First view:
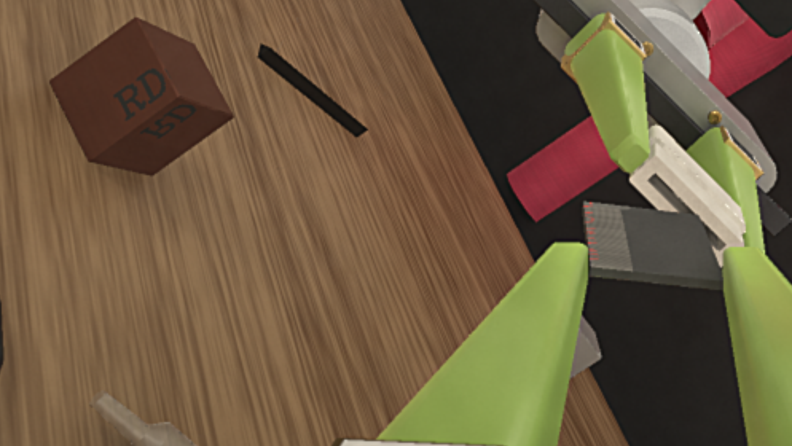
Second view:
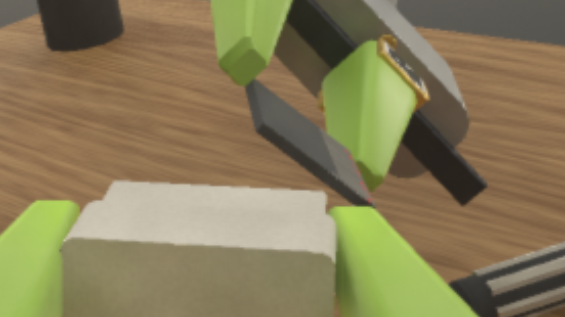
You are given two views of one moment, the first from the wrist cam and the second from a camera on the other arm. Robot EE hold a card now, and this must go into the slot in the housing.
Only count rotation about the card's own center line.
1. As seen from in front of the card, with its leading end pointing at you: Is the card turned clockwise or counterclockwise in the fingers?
counterclockwise
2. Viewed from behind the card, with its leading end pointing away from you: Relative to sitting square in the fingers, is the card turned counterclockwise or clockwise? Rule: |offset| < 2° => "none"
clockwise
